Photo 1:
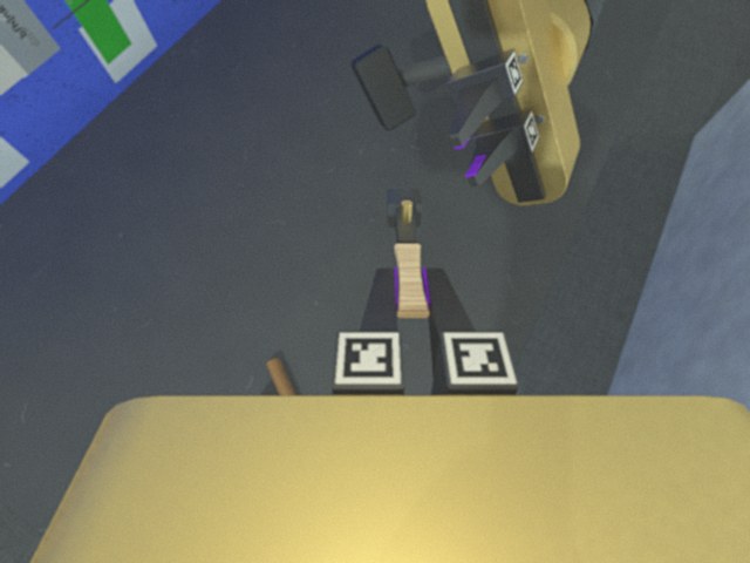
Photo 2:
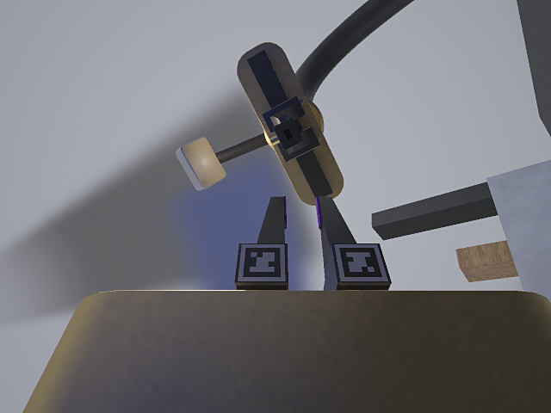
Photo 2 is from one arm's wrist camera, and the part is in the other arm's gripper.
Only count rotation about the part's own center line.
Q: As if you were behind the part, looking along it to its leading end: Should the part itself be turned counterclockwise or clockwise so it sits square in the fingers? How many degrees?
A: 0°
